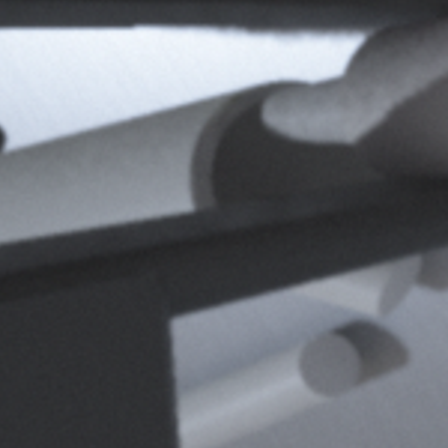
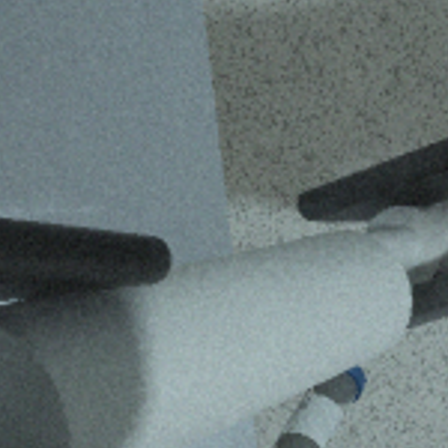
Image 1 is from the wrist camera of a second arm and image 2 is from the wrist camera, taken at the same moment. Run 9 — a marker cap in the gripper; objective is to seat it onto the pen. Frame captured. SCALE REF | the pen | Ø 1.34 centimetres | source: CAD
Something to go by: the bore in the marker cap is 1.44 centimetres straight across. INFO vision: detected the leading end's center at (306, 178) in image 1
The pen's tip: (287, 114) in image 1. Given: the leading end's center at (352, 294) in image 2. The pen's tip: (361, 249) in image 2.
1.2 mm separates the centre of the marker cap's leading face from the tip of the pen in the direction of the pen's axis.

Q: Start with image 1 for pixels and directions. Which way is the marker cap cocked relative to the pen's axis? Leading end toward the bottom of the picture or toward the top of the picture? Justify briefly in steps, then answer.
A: Leading end at (306, 178)
10 mm back along its center line: (206, 203)
If it were straight, that would be at (199, 188)
The difference has a component of 15.1 px toward the bottom of the picture
At about 12.03 px/mm, that's 15.1 / 12.03 = 1.3 mm
Its tail end leans asin(1.3 / 10) = 7° that way, so its leading end points toward the top of the picture
So: up
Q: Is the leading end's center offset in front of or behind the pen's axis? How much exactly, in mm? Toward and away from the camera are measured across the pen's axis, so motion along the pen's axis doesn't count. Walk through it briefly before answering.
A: Image 1: leading end at (306, 178), pen at (287, 114)
Image 2: leading end at (352, 294), pen at (361, 249)
Let g be the gap along the axis, d the offset away from image 1's camera, and s the offset downward in image 1
s ≈ 5.3 mm
In image 1 it looks -0.8 mm out along the axis: 0.68 g - 0.73 d + 0.03 s = -0.8
In image 2 it looks 1.2 mm out along the axis: 0.5 g + 0.83 d - 0.26 s = 1.2
Solving: g = 1.2 mm, d = 2.4 mm
So: 2.4 mm behind
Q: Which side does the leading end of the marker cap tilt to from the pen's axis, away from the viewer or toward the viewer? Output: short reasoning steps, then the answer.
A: Leading end at (306, 178)
10 mm back along its center line: (206, 203)
If it were straight, that would be at (199, 188)
The difference has a component of 5.4 px away from the viewer
At about 12.66 px/mm, that's 5.4 / 12.66 = 0.4 mm
Its tail end leans asin(0.4 / 10) = 2° that way, so its leading end points toward the viewer
So: toward
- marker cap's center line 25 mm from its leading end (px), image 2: (224, 338)
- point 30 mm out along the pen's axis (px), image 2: (200, 251)
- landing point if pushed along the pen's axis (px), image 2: (357, 294)
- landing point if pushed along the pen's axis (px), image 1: (319, 177)
